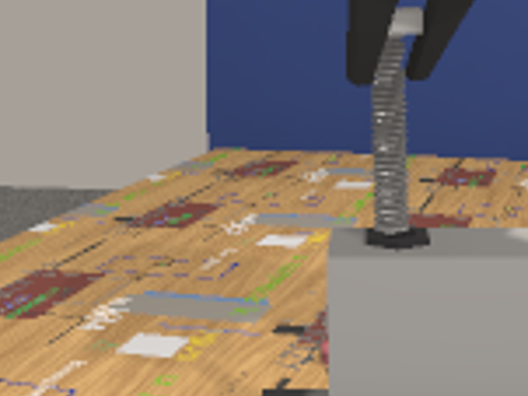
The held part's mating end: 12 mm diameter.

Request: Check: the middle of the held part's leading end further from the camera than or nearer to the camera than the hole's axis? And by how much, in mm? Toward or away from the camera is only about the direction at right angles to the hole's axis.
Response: Can't tell exactly from this view: somewhere between 14 mm nearer and 6 mm further. I'd look again from closer, or from another side.
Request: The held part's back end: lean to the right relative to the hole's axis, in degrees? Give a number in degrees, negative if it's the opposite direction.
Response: -2
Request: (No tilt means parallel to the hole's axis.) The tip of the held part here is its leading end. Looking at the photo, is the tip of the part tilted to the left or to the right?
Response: To the right.
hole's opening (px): (397, 232)
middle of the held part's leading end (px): (391, 229)
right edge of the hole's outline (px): (417, 232)
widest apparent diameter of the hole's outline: 40 px
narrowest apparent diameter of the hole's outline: 10 px
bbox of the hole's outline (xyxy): [377, 228, 417, 237]
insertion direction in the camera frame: [-0.03, 0.96, 0.28]
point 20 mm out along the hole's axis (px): (397, 173)
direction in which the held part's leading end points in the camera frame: [0.01, 0.96, 0.29]
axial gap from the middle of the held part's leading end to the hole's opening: 1 mm
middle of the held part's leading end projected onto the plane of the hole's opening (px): (391, 233)
